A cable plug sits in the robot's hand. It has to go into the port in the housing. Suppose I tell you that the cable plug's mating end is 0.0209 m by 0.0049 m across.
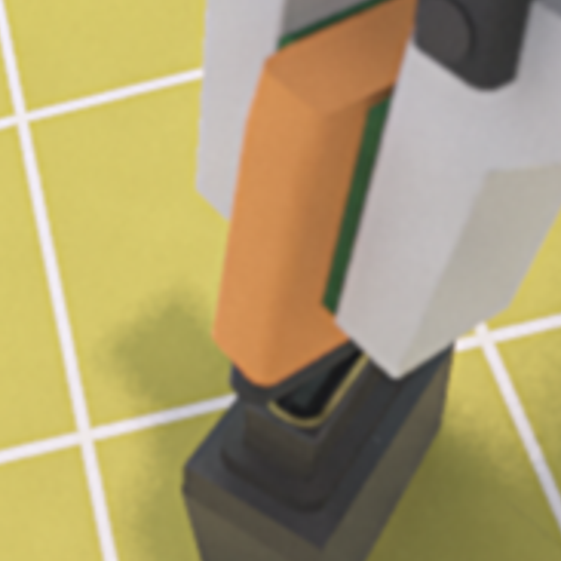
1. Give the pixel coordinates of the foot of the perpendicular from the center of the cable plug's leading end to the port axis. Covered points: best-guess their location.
[344, 311]

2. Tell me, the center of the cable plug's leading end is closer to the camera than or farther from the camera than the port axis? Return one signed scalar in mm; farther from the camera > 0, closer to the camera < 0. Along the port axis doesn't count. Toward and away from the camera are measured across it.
-5.5

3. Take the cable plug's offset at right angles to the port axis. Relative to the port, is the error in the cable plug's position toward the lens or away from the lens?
Toward the lens

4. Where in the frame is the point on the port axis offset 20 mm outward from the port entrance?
[365, 212]

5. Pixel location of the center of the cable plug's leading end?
[317, 348]

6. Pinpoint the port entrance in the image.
[337, 345]

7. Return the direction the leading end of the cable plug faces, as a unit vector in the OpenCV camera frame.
[-0.02, 0.75, 0.66]

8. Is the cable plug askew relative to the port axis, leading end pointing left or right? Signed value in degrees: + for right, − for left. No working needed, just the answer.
-2

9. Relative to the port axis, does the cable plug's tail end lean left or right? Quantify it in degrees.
Right, 2°

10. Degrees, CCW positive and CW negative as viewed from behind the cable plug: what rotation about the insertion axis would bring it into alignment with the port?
19°

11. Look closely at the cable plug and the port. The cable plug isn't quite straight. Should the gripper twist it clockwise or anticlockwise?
anticlockwise

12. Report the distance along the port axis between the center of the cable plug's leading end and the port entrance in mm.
5.5 mm

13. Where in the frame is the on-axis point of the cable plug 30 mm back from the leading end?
[372, 124]

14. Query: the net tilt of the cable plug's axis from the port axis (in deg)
2°
